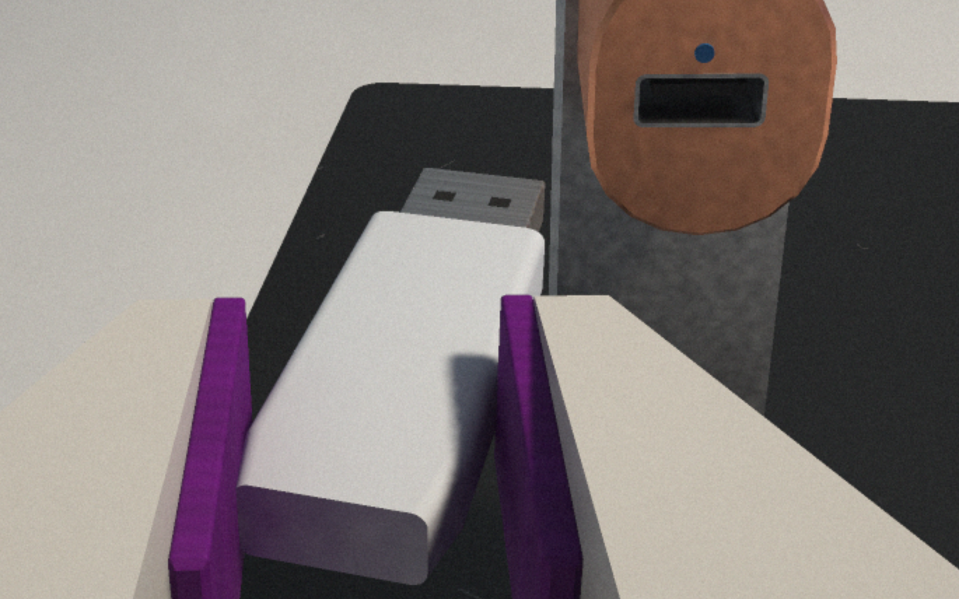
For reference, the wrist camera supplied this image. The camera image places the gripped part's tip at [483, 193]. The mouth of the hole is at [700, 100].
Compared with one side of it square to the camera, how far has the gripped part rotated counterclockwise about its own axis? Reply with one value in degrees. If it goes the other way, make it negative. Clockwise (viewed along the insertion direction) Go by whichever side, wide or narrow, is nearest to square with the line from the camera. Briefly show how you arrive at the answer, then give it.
Across its leading end, its midline runs from [423, 186] to [544, 200]
Square to the camera, that would run from [427, 168] to [539, 218]
So it's rolled about 20° counterclockwise
Answer: 20

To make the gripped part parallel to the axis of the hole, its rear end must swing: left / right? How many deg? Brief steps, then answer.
Leading end at [483, 193]
50 mm back along its center line: [338, 516]
If it were straight, that would be at [476, 533]
The difference has a component of 135.2 px left
At about 14.47 px/mm, that's 135.2 / 14.47 = 9.3 mm
Its rear end leans asin(9.3 / 50) = 11° that way, so its leading end points right
Answer: right, 11 degrees

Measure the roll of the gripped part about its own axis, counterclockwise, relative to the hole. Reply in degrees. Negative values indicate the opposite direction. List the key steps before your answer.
Across its leading end, its midline runs from [423, 186] to [544, 200]
Matched to the hole, that would run from [423, 188] to [544, 199]
So it's rolled about 2° clockwise
Answer: -2

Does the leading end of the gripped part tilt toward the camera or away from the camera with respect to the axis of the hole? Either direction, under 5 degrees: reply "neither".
neither

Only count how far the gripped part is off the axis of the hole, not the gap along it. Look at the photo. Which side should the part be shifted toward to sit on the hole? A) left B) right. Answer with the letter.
B

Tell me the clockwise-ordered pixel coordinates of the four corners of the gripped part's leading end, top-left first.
[423, 166], [545, 179], [543, 221], [423, 206]

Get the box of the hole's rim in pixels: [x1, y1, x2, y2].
[637, 77, 764, 123]

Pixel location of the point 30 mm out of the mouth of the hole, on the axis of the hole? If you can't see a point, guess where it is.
[742, 242]

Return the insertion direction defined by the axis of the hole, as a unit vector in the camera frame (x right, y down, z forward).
[0.08, -0.49, 0.87]

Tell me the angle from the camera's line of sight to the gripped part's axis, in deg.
29 degrees

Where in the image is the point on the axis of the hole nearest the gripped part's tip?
[718, 161]
